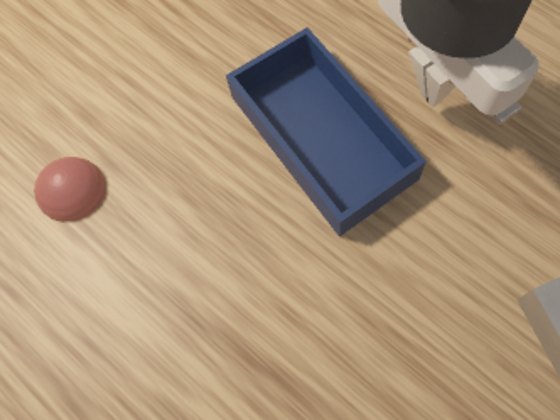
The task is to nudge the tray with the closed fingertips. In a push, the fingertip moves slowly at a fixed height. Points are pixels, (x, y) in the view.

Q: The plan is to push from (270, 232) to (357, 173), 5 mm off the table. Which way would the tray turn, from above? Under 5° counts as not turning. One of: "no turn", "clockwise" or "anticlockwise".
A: anticlockwise
